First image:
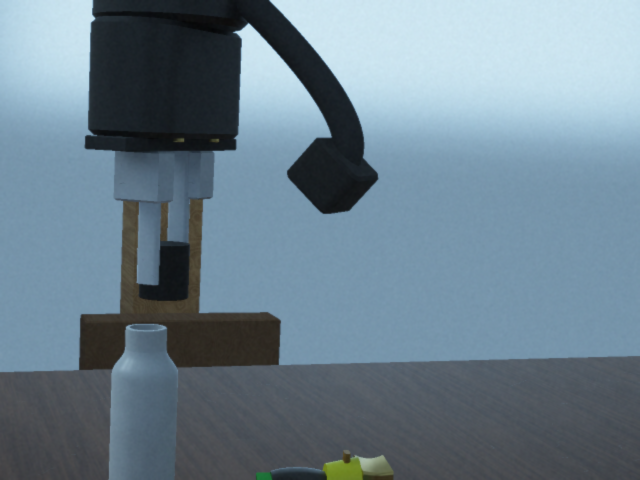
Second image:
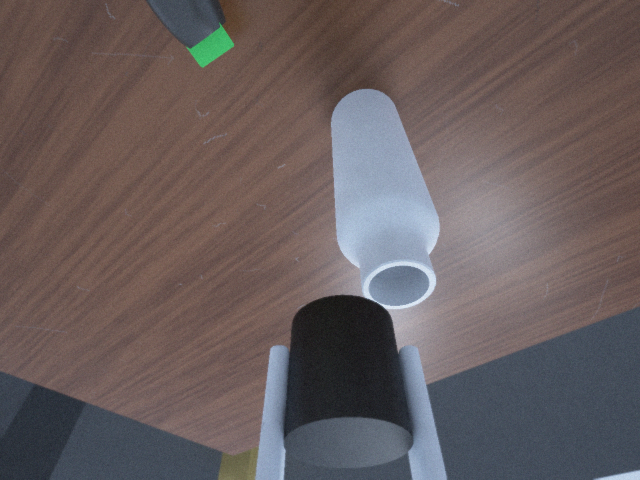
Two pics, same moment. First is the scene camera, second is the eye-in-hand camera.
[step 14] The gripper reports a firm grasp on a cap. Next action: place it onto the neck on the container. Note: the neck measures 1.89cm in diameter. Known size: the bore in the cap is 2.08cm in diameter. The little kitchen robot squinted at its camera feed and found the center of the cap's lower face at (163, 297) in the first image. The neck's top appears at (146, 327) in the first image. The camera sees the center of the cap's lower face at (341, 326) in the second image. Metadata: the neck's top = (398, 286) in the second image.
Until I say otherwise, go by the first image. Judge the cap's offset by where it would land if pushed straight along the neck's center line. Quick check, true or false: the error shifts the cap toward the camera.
False

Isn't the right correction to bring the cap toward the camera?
Yes

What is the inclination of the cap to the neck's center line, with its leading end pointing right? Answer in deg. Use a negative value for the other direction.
0.0
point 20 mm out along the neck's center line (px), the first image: (147, 284)
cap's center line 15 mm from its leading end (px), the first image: (164, 265)
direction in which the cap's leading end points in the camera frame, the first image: [-0.05, 0.99, 0.10]
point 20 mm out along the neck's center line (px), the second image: (413, 356)
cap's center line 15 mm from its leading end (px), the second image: (345, 388)
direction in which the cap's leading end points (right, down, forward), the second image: [0.00, -0.66, 0.75]
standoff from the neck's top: 1.2 cm
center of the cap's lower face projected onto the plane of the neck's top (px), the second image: (339, 287)
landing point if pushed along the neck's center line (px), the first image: (162, 322)
